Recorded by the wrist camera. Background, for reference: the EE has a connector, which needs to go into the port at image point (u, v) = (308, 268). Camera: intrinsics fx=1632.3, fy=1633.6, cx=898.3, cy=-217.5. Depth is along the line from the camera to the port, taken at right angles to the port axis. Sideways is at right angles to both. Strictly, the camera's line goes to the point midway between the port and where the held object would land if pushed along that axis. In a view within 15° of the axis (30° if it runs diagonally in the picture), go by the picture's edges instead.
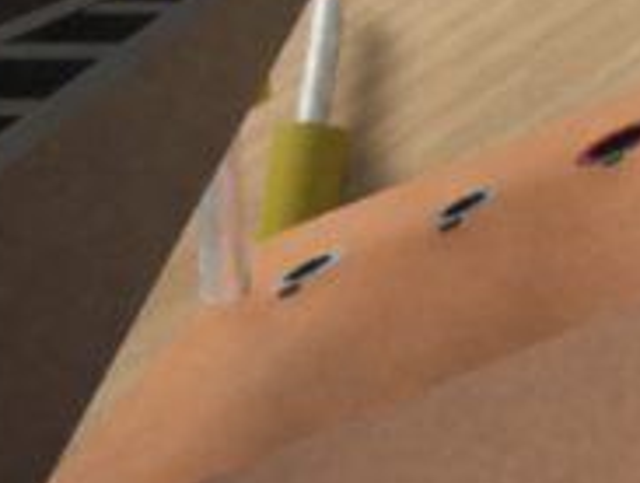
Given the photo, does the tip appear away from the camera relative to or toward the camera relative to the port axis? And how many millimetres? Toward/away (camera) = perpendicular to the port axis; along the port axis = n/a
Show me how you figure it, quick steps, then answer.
Tip at (227, 299), port at (308, 268)
Gap along the axis ≈ 1.6 mm
Pushed straight in, it lands at (235, 316)
Its miss has a component of 7.7 px toward the camera
Scale that way ≈ 2.77 px/mm
Offset = 7.7 / 2.77 = 2.8 mm
Final answer: toward, 2.8 mm
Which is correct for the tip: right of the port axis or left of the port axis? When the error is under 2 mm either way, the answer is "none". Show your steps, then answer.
Tip at (227, 299), port at (308, 268)
Gap along the axis ≈ 1.6 mm
Pushed straight in, it lands at (235, 316)
Its miss has a component of 86.2 px left
Scale that way ≈ 12.59 px/mm
Offset = 86.2 / 12.59 = 6.8 mm
Final answer: left
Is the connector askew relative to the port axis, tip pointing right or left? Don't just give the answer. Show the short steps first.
Tip at (227, 299)
10 mm back along its center line: (220, 189)
If it were straight, that would be at (177, 197)
The difference has a component of 41.8 px right
At about 13.04 px/mm, that's 41.8 / 13.04 = 3.2 mm
Its rear end leans asin(3.2 / 10) = 19° that way, so its tip points left
Final answer: left
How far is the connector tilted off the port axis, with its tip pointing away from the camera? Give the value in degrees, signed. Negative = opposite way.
12
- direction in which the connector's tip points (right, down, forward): [0.00, 0.99, 0.15]
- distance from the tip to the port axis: 7.4 mm
